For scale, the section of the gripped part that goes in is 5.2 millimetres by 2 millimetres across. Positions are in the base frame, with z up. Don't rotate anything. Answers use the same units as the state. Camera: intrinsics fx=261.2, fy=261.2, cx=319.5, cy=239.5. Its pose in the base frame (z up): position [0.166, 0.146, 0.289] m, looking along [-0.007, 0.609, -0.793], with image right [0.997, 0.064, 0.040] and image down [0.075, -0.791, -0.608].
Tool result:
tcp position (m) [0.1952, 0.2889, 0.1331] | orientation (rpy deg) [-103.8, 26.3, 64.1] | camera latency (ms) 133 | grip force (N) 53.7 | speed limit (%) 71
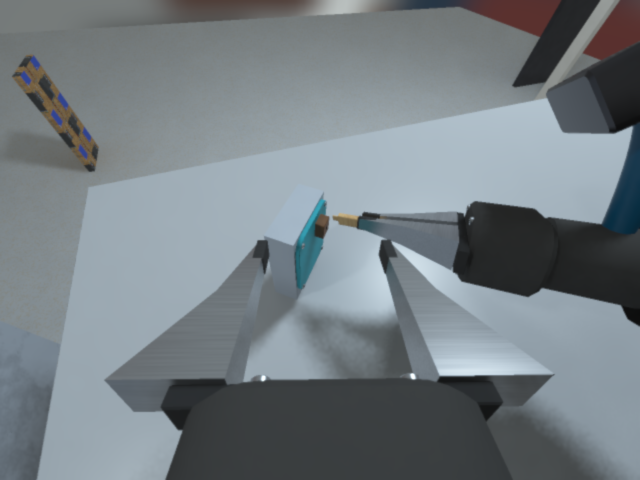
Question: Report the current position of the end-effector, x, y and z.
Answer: [0.1952, 0.2889, 0.1331]
